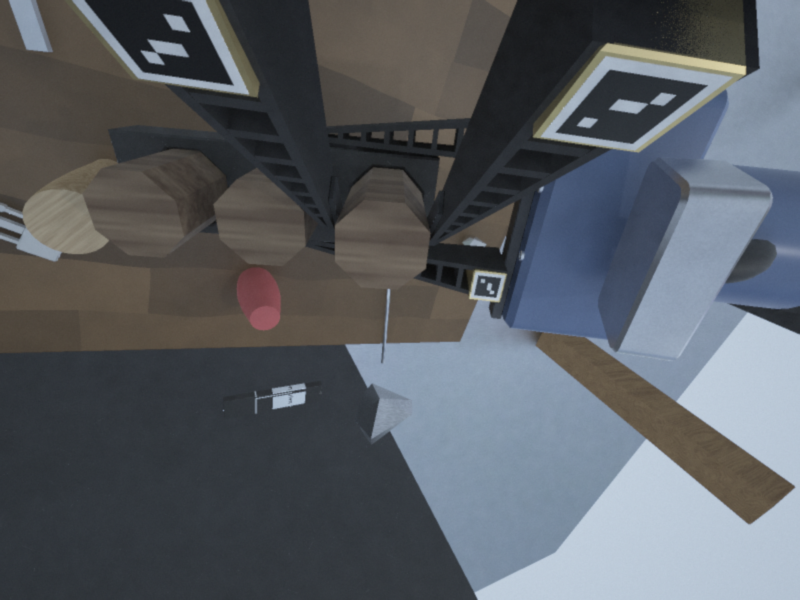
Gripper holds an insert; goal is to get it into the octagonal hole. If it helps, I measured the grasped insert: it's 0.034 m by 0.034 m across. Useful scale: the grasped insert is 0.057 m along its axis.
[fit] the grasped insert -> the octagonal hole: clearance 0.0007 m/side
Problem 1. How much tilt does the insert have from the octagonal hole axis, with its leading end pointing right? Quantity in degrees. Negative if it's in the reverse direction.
0
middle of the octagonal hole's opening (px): (385, 204)
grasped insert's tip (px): (385, 204)
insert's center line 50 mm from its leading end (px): (382, 241)
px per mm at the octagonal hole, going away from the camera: 2.0
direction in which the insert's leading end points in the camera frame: [-0.01, -0.51, 0.86]
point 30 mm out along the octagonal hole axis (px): (384, 223)
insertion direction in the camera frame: [-0.01, -0.51, 0.86]
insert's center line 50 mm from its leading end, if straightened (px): (382, 240)
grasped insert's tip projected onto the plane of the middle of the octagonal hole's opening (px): (385, 203)
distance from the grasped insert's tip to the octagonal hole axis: 0.5 mm
